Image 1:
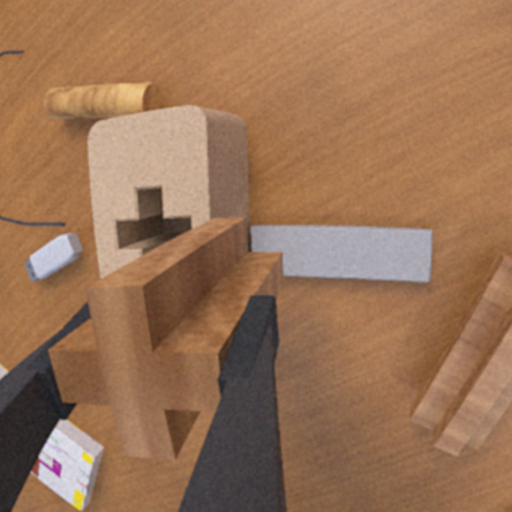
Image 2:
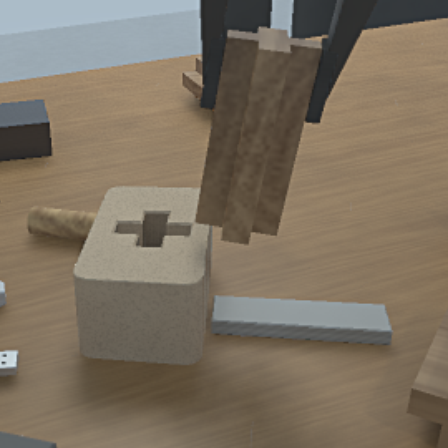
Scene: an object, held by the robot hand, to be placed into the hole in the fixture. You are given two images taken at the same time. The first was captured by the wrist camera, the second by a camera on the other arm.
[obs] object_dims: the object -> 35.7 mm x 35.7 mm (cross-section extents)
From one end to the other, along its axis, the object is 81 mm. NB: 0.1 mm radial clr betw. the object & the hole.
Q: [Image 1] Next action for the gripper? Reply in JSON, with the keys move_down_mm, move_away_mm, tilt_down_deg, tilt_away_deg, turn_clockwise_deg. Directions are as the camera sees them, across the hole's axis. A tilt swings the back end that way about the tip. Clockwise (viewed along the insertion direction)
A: {"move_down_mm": -24.1, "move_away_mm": 32.0, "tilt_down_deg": -3, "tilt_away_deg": 7, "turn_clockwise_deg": 0}
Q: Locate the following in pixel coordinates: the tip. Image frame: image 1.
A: (232, 268)
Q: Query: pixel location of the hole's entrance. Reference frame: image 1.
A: (151, 234)
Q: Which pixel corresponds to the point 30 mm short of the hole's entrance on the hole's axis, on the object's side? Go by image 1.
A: (105, 250)
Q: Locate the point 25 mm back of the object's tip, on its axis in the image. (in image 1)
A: (212, 289)
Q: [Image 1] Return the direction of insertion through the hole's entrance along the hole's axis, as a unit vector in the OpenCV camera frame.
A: [0.15, -0.38, 0.91]
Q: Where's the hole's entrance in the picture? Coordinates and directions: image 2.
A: (152, 228)
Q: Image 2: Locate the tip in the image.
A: (235, 223)
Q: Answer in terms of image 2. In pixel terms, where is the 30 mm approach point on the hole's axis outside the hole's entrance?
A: (151, 169)
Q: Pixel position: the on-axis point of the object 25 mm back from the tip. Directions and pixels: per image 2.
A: (246, 172)
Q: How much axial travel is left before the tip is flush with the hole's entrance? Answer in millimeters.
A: 9.6 mm
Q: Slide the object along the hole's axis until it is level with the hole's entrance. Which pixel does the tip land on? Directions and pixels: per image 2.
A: (234, 242)
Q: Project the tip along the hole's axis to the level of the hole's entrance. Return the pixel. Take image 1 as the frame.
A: (242, 262)
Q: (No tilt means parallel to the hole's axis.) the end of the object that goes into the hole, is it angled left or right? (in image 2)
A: left
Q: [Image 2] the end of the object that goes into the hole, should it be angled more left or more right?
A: right
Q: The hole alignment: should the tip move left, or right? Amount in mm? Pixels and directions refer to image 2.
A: 37.5 mm left
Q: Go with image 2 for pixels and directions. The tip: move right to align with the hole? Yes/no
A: no
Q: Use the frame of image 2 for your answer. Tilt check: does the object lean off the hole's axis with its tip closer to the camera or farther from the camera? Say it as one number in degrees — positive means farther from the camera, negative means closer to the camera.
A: 1
